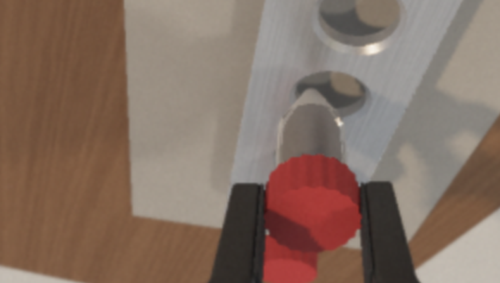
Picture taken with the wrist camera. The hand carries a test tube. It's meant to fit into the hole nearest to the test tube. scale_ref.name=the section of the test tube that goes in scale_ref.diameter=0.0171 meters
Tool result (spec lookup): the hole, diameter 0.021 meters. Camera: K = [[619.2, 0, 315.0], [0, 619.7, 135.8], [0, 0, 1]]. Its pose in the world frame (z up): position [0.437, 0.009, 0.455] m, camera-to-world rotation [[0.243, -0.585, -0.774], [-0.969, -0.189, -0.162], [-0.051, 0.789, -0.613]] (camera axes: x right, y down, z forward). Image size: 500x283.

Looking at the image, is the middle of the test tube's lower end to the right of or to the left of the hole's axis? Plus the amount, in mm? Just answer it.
5.5 mm left

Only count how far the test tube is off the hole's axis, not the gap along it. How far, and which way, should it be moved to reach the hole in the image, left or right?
5.5 mm right

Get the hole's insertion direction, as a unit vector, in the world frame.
[0.00, 0.00, -1.00]

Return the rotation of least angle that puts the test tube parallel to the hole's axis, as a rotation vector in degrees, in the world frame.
[0, -13, 0]

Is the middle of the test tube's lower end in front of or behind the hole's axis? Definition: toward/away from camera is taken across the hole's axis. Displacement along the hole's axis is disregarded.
In front

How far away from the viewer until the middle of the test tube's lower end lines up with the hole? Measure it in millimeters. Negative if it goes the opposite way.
8.1

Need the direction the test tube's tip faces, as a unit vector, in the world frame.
[-0.22, 0.01, -0.98]

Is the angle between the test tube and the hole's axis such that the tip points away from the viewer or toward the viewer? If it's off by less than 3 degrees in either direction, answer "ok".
Away

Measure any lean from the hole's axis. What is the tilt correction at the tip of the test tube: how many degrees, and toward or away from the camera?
12° toward the camera

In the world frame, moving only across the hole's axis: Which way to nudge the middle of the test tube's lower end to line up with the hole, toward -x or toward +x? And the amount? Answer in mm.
6.8 mm -x
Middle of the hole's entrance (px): (330, 99)
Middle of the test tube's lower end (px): (311, 94)
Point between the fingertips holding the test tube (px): (312, 200)
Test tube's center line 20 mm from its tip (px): (311, 142)
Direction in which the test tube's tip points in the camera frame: [-0.01, -0.64, 0.77]
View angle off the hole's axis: 49 degrees
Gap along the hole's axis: 5.7 mm
